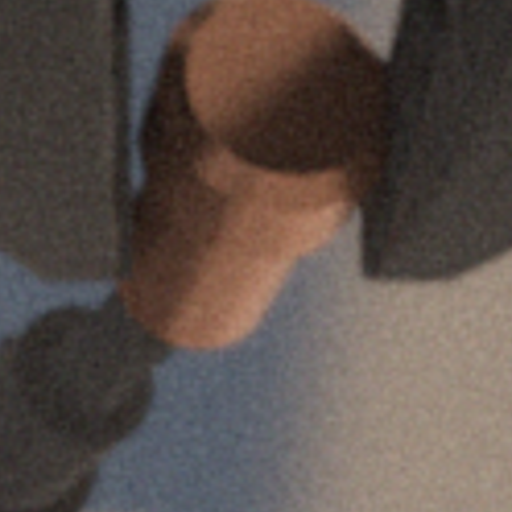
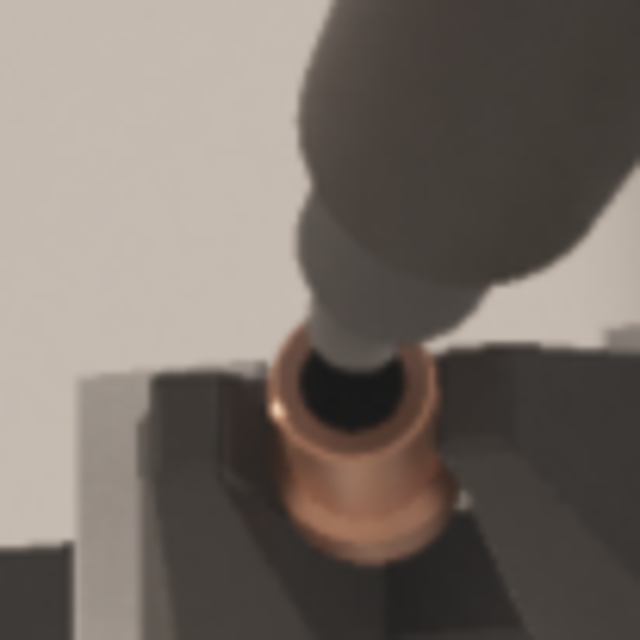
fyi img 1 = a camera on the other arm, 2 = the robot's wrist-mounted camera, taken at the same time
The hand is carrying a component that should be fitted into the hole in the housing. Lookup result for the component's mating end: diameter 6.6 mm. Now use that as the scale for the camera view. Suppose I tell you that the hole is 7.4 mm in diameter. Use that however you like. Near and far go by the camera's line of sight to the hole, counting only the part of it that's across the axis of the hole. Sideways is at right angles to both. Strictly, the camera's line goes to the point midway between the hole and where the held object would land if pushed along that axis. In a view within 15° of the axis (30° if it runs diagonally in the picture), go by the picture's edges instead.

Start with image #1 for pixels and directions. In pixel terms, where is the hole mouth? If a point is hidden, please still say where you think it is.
x=192, y=274
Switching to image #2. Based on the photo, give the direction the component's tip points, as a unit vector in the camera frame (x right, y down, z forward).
[-0.26, 0.22, 0.94]
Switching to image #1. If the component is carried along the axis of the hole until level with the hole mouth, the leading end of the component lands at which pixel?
x=183, y=256
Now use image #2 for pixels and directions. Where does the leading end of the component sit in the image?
x=354, y=324
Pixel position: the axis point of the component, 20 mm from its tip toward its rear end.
x=415, y=213
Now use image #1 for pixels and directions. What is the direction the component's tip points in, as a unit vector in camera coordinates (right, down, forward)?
[0.42, -0.21, -0.88]
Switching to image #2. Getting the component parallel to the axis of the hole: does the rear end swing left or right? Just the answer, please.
Left
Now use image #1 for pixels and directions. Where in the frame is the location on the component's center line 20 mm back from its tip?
x=58, y=400
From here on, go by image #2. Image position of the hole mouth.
x=352, y=381
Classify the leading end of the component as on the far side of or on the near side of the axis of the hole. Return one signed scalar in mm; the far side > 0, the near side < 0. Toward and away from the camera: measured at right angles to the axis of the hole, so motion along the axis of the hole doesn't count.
1
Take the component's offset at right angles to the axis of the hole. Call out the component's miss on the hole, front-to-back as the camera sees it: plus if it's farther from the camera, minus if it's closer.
+1 mm
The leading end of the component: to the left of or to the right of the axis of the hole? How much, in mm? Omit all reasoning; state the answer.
1 mm right
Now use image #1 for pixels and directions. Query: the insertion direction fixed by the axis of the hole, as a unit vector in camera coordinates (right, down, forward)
[0.19, -0.22, -0.96]
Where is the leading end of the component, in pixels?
x=159, y=305
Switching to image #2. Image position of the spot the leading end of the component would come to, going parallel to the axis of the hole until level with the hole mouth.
x=361, y=362
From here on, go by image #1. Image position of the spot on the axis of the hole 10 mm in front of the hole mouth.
x=163, y=334
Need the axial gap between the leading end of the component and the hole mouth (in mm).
8
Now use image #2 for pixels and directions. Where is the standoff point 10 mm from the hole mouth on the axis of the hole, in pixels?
x=342, y=334
